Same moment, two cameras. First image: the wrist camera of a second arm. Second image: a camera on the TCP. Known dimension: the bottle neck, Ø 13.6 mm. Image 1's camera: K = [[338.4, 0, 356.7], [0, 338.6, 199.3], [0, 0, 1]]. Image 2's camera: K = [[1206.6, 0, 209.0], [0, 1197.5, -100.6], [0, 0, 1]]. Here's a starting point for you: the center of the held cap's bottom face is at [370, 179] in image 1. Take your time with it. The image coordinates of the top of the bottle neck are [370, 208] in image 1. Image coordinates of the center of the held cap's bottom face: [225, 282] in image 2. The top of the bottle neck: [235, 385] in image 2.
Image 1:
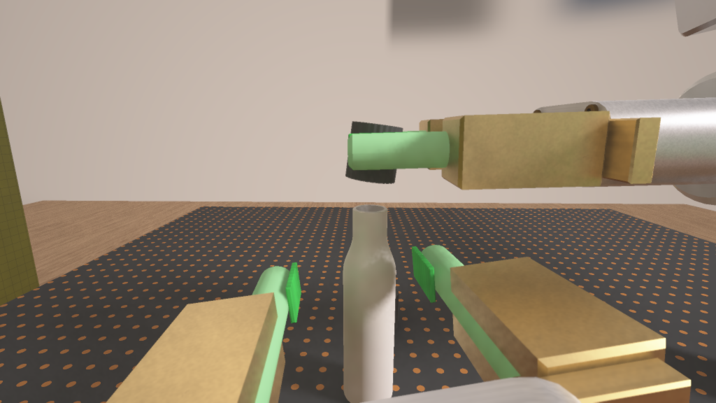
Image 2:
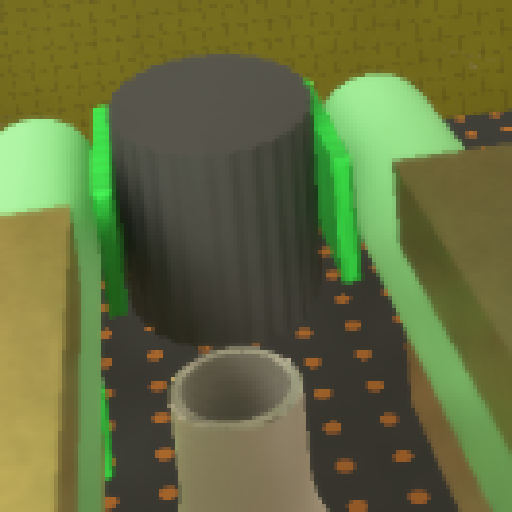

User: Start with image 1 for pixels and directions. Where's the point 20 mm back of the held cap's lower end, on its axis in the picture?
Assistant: [377, 126]
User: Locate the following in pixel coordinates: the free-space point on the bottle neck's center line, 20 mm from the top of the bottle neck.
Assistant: [370, 156]
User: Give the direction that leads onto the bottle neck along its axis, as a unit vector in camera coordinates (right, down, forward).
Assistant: [0.00, 0.98, 0.21]
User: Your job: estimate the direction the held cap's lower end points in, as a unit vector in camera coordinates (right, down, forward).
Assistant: [-0.13, 0.97, 0.20]
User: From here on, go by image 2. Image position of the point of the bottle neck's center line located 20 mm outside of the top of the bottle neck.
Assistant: [214, 205]
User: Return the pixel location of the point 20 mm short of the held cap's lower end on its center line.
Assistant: [209, 105]
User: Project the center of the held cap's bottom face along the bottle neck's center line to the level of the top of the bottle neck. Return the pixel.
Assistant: [236, 384]
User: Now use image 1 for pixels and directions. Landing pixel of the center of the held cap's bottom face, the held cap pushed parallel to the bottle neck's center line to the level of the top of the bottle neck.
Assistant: [369, 208]
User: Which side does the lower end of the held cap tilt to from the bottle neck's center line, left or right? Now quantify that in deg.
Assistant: Left, 7.2°
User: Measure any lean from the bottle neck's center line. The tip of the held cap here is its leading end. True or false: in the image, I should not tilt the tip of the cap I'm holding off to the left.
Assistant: True
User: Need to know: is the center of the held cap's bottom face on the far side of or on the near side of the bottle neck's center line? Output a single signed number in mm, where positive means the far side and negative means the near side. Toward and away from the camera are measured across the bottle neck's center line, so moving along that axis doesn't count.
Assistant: 0
